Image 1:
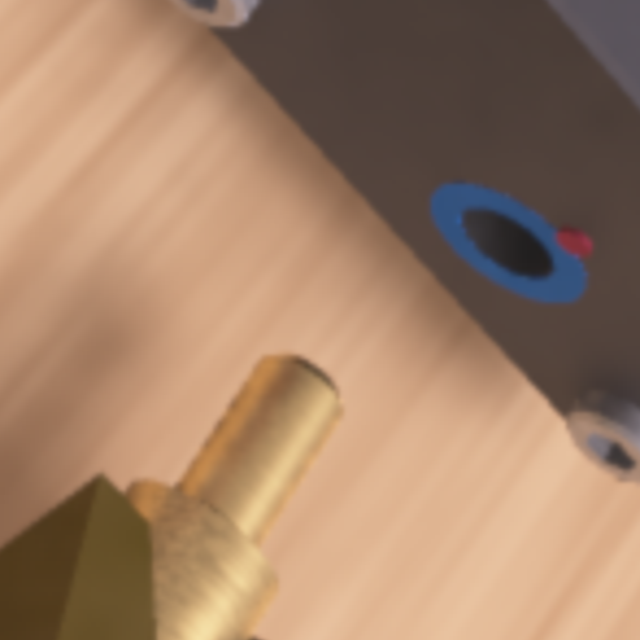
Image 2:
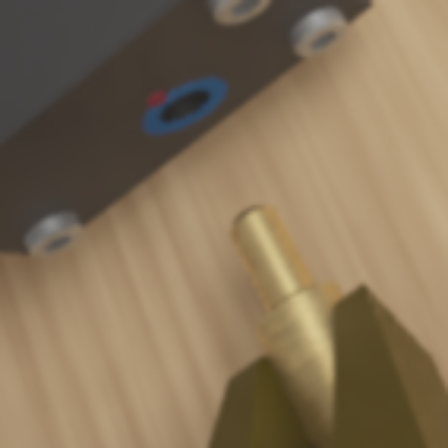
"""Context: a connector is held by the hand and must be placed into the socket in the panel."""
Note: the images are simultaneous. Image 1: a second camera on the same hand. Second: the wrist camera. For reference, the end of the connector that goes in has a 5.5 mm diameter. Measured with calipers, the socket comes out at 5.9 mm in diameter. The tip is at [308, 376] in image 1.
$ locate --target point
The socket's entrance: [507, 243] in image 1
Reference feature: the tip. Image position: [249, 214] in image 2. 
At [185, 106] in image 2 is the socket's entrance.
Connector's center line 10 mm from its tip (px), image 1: [212, 523]
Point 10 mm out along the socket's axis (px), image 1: [417, 384]
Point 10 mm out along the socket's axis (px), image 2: [227, 187]
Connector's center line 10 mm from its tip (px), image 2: [292, 299]
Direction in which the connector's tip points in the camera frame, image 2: [-0.46, -0.73, 0.50]
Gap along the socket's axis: 11 mm
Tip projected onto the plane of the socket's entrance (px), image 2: [202, 126]
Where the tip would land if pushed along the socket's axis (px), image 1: [410, 223]
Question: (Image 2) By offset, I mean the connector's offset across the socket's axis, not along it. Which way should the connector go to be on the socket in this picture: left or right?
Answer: left
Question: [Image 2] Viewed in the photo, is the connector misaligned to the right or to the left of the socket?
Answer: Right
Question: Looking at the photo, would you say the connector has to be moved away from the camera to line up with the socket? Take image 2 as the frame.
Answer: No
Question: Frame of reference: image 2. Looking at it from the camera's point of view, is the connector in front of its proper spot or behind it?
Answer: behind
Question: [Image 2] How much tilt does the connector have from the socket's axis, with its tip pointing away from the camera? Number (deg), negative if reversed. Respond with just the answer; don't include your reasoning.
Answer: 1
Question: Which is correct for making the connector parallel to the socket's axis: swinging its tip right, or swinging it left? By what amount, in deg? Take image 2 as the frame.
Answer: 0°
